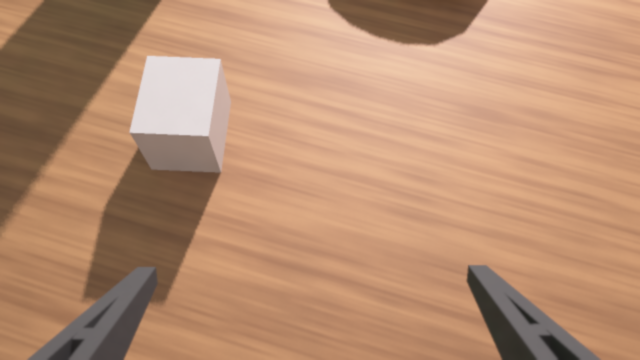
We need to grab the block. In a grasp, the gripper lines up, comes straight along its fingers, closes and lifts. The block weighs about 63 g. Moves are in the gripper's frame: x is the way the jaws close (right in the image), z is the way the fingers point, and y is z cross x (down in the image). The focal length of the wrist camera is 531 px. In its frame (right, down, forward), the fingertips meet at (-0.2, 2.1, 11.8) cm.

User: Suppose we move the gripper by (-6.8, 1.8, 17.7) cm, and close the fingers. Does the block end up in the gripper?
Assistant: Yes

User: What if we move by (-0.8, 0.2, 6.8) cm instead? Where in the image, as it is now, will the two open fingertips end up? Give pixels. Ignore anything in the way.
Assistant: (189, 181) and (390, 180)

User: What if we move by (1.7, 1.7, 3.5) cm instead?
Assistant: (252, 266) and (484, 264)

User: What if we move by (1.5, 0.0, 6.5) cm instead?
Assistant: (255, 179) and (459, 178)

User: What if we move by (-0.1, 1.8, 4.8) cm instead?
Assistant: (199, 250) and (416, 249)
